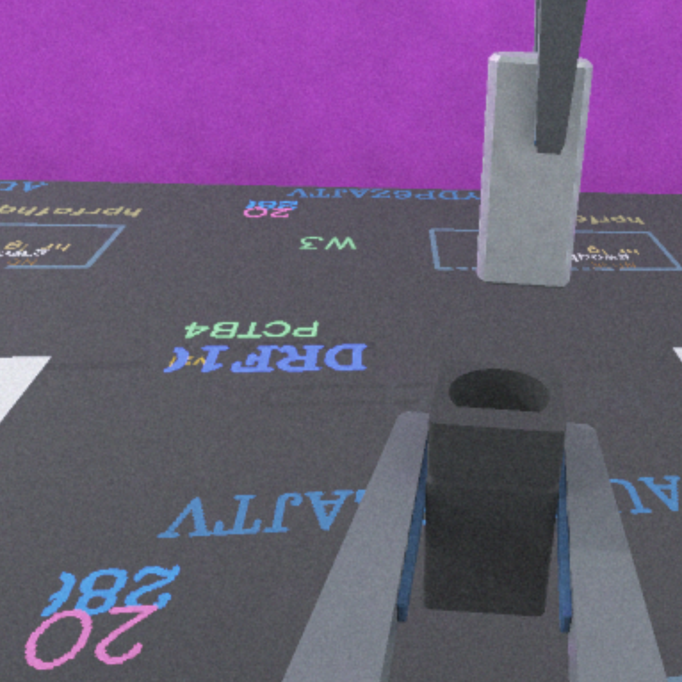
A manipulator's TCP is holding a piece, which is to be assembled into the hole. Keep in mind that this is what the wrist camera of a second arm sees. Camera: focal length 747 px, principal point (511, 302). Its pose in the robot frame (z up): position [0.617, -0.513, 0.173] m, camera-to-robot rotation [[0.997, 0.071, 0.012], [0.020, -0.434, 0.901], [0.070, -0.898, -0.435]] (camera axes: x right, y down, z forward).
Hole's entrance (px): (499, 392)
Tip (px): (522, 278)
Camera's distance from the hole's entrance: 12.9 cm
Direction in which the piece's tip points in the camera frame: [-0.07, 0.92, 0.39]
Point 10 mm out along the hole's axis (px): (503, 340)
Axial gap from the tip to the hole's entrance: 20.3 mm
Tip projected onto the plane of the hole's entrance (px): (513, 386)
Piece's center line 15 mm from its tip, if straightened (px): (530, 189)
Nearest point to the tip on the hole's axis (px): (507, 283)
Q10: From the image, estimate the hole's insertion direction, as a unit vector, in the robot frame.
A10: [0.00, -0.05, -1.00]
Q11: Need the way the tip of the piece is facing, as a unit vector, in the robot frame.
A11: [0.00, -0.05, -1.00]
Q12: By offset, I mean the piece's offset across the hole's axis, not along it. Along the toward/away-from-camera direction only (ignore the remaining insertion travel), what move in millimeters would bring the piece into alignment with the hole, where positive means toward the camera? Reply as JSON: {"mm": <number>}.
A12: {"mm": 2.6}
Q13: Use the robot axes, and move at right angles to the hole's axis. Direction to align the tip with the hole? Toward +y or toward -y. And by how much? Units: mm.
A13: 2.6 mm -y
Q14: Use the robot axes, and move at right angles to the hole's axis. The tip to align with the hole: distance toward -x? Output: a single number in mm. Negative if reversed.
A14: +2.5
